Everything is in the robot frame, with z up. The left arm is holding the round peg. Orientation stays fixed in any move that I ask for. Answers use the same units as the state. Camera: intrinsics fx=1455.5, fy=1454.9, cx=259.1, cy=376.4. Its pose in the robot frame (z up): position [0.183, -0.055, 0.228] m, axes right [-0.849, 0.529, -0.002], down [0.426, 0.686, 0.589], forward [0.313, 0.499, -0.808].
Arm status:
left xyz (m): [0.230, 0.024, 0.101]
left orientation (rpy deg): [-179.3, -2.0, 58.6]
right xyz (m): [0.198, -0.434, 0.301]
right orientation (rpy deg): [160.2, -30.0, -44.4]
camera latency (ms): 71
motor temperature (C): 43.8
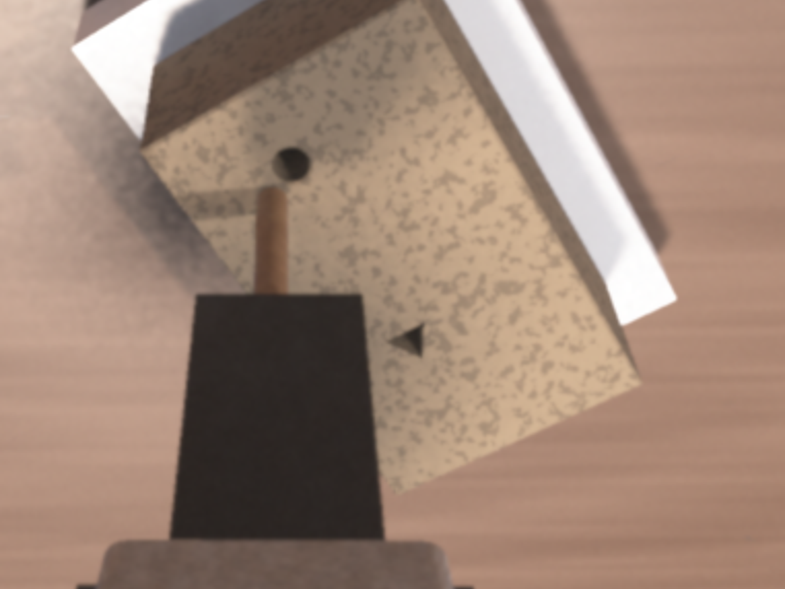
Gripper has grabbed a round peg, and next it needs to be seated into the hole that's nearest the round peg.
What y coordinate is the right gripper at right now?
-0.434
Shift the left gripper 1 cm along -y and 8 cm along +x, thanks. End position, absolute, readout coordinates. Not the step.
[0.310, 0.014, 0.101]
